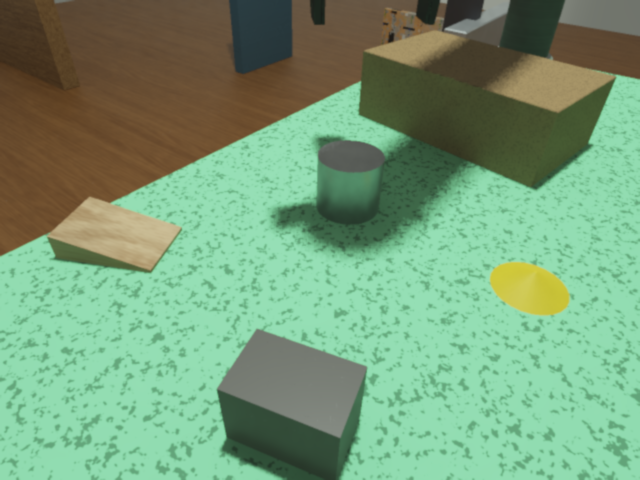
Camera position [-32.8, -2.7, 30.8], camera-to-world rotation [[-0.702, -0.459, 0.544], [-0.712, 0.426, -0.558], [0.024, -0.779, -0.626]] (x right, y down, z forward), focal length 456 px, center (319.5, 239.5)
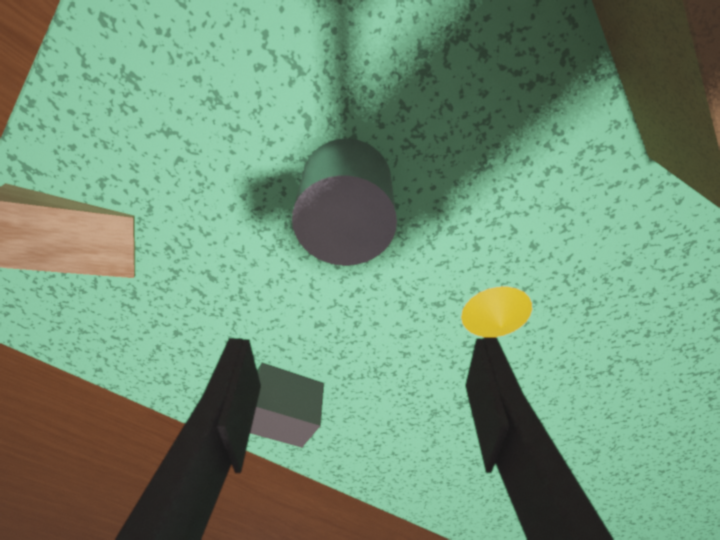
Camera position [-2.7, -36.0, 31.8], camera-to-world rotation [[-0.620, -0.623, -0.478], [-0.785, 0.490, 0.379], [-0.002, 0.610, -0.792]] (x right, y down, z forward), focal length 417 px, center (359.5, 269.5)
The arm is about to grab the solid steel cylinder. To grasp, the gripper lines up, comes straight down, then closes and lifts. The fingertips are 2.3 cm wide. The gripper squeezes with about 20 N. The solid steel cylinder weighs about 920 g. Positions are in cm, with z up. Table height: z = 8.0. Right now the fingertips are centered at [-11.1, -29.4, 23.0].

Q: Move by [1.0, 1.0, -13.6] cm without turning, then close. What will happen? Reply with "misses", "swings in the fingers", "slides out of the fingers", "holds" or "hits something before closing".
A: holds

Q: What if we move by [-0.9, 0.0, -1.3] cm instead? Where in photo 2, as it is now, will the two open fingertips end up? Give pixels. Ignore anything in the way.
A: [281, 348] and [474, 347]

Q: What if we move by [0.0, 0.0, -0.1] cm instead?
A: [257, 359] and [469, 359]

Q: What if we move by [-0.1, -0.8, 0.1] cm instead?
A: [273, 357] and [492, 357]

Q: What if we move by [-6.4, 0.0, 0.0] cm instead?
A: [374, 445] and [549, 445]
